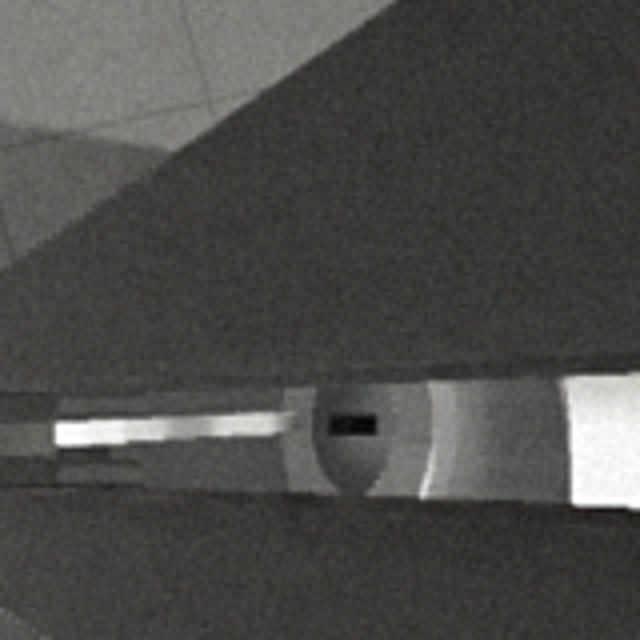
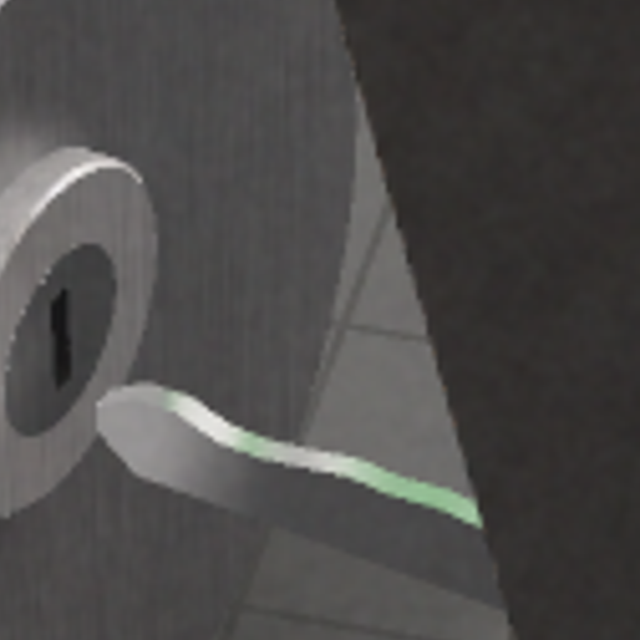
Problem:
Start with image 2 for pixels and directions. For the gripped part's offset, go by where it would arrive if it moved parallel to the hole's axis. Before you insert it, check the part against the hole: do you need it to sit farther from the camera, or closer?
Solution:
Closer

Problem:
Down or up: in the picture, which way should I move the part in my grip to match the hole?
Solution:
up

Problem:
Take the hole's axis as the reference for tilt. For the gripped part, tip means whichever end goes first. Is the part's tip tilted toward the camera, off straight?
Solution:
Yes.

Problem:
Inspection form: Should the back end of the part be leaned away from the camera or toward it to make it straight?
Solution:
The back end should be leaned 2° toward the camera.
